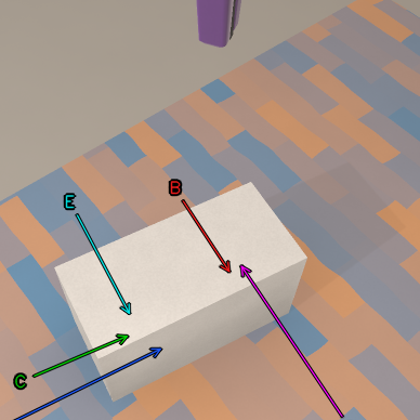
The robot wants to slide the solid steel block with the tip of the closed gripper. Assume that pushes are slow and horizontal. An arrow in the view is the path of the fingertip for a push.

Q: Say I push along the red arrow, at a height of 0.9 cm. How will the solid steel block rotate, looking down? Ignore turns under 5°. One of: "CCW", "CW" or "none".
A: CW
